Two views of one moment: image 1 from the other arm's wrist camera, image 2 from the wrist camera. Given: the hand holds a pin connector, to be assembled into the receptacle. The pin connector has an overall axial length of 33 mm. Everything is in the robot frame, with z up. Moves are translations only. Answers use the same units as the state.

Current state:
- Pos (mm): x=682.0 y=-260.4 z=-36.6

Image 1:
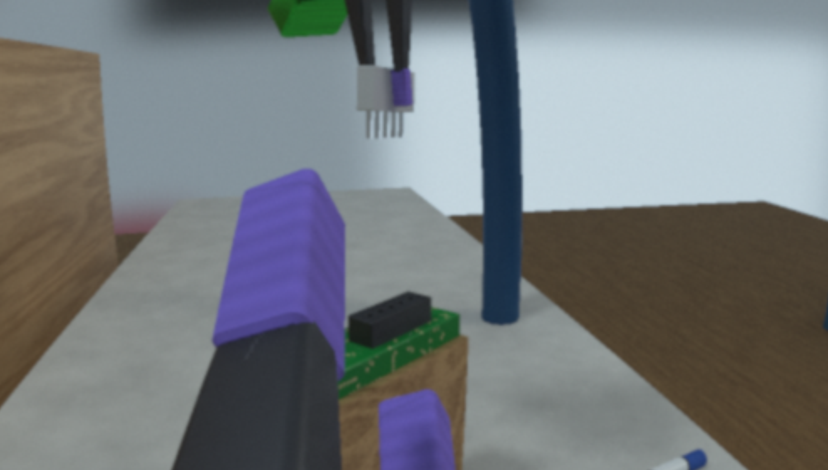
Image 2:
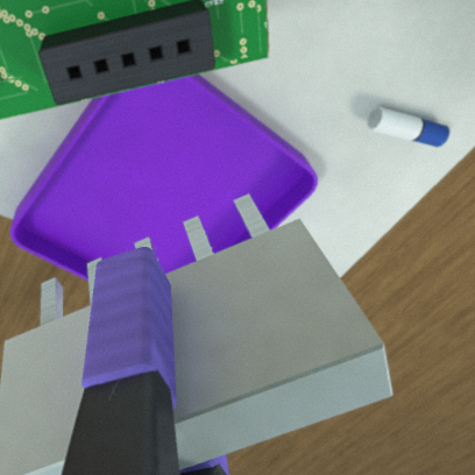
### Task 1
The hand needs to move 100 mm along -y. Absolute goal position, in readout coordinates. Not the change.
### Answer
x=682.0 y=-360.4 z=-36.6
